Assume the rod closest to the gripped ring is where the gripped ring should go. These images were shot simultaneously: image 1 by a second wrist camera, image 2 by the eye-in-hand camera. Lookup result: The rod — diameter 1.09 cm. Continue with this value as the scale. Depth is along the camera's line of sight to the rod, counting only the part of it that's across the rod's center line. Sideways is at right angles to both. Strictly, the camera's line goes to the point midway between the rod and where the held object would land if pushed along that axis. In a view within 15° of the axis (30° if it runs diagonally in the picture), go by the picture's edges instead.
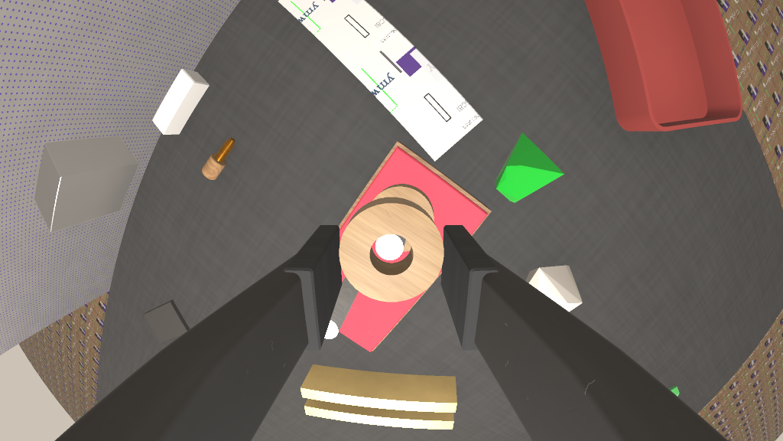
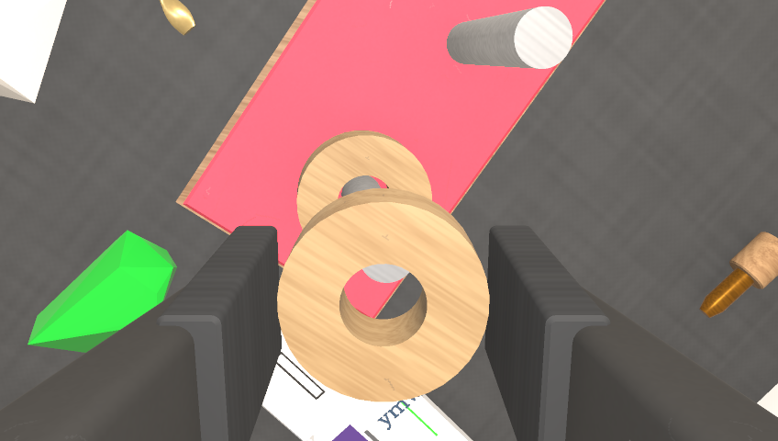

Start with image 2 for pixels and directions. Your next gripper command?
Tilt the gripped ring's rear end 6° right and 3° away from the camera, pivoting on its leading end. Move the gripped ring 2.6 mm right and 2.3 mm toward the camera. Then guide it straight on.
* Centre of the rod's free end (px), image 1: [389, 246]
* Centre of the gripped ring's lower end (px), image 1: [391, 244]
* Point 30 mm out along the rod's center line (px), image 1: [376, 277]
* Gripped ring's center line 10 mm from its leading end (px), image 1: [391, 253]
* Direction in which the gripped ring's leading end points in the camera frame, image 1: [0.00, -0.24, 0.97]
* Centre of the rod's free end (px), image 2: [387, 255]
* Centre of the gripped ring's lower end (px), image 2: [383, 282]
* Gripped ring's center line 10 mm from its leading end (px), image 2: [383, 302]
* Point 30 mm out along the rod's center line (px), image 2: [413, 316]
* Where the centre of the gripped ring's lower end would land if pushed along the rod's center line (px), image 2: [379, 271]
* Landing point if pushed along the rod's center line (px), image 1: [393, 239]

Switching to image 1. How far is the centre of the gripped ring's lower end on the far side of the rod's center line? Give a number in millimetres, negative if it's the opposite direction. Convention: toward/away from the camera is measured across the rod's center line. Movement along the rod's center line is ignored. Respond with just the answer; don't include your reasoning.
-3.4

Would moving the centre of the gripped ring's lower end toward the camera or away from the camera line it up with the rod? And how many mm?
Away, 3.4 mm
